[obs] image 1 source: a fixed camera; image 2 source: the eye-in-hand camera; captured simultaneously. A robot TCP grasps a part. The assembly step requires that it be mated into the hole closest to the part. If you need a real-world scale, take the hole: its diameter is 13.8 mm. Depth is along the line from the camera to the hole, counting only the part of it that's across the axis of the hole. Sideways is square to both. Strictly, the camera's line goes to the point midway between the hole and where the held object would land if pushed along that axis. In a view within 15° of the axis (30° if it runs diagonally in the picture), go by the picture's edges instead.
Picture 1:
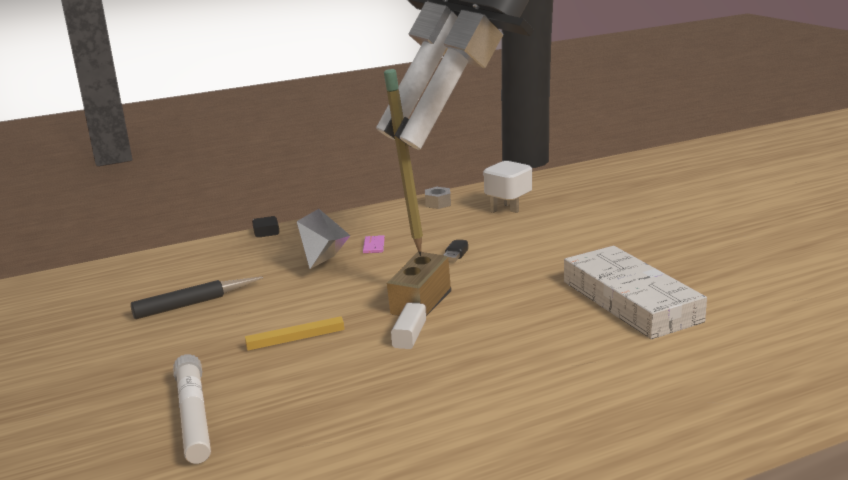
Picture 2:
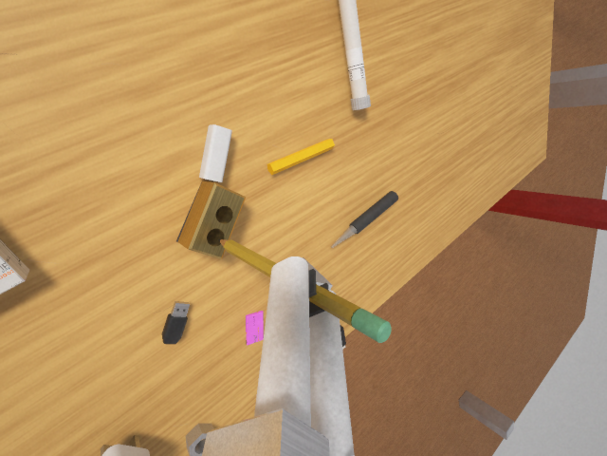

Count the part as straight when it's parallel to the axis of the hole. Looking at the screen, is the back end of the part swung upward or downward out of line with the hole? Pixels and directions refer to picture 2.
downward

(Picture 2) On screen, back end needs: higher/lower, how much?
Higher, 2°

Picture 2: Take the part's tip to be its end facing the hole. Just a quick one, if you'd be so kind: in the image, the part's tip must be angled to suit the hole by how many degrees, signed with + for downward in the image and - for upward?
+2°

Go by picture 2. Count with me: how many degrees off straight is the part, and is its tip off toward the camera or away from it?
5 degrees, toward the camera.

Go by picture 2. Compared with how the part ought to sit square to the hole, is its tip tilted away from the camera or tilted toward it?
Toward it

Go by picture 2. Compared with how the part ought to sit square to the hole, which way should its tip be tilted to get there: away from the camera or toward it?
Away from the camera

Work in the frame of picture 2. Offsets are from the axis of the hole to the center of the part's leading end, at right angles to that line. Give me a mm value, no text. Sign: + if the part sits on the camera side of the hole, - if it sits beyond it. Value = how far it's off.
-1.6
